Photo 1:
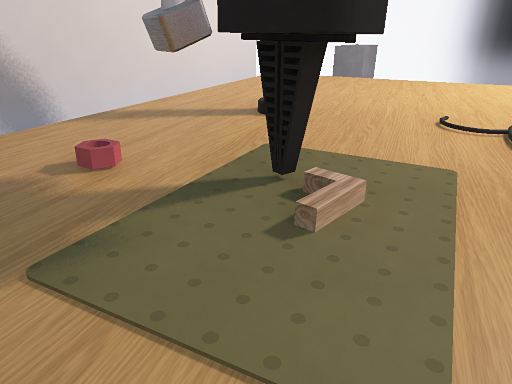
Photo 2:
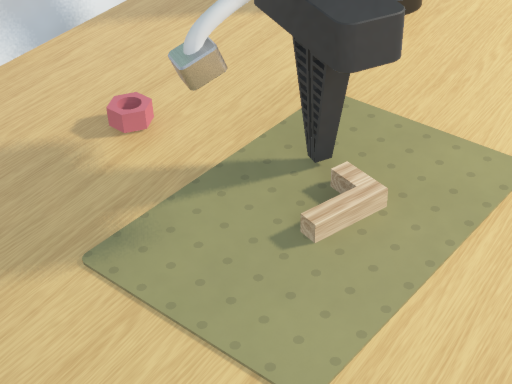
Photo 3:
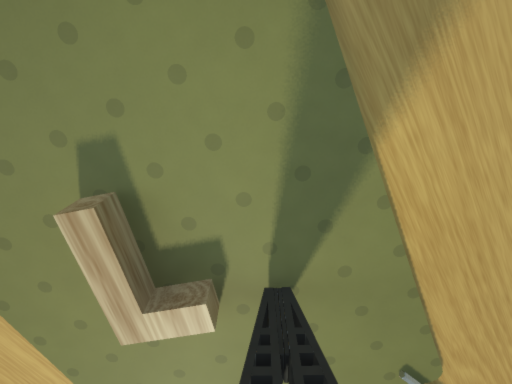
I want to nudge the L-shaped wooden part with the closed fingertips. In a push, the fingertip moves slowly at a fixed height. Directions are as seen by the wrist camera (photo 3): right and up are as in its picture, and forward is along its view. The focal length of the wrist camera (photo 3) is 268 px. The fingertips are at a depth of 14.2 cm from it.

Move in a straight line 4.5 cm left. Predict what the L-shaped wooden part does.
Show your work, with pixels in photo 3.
The push goes from [277, 300] to [191, 299].
In photo 3, it goes mostly left.
The center of mass is at [138, 283].
The push's line passes below the center of mass.
Pushing left, below the center of mass, turns it clockwise.
Answer: It slides, and turns clockwise by about 10° (seen from above).
